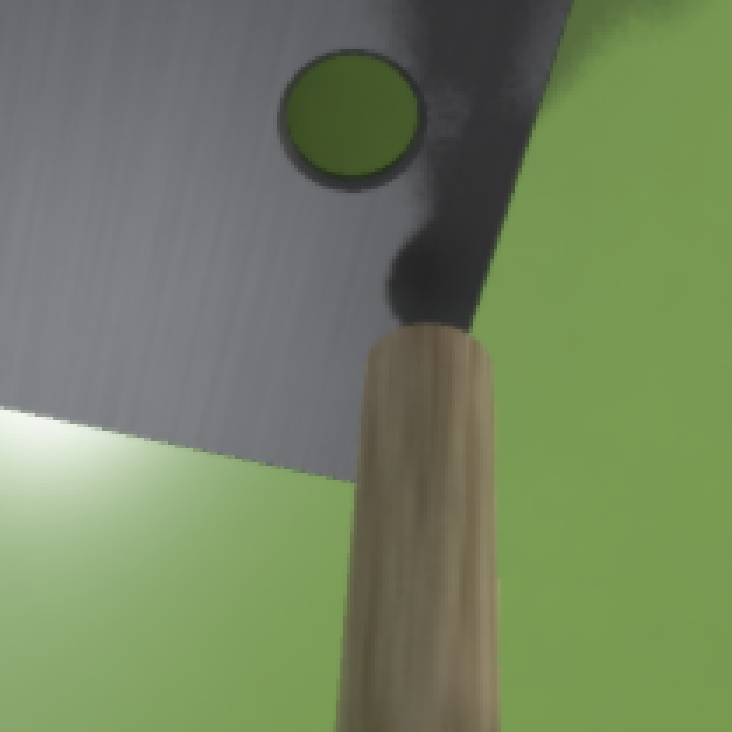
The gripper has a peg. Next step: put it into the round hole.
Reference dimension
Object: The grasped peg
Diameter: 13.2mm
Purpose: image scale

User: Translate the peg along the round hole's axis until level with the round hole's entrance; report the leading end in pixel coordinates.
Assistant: [424, 323]

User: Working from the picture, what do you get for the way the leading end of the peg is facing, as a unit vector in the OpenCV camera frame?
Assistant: [0.09, -0.61, 0.79]

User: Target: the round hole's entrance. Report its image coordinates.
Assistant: [352, 121]

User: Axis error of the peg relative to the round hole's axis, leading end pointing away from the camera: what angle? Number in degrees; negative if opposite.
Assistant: -15

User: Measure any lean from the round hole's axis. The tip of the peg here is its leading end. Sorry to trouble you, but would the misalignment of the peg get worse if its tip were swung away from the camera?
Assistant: No

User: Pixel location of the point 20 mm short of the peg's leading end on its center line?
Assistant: [424, 511]

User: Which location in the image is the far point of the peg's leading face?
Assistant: [433, 398]

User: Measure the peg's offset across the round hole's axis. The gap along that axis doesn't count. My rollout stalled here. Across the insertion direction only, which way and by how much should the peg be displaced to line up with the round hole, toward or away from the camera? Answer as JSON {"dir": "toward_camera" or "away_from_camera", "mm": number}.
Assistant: {"dir": "toward_camera", "mm": 23.7}

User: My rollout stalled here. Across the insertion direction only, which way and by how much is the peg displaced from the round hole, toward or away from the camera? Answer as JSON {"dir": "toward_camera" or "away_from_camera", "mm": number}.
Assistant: {"dir": "away_from_camera", "mm": 23.7}

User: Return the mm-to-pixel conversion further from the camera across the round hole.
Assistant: 9.3

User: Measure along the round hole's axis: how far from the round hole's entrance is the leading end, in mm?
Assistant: 9.0 mm

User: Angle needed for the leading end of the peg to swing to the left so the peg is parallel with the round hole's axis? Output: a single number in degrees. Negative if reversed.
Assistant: 5

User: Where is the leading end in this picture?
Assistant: [429, 362]
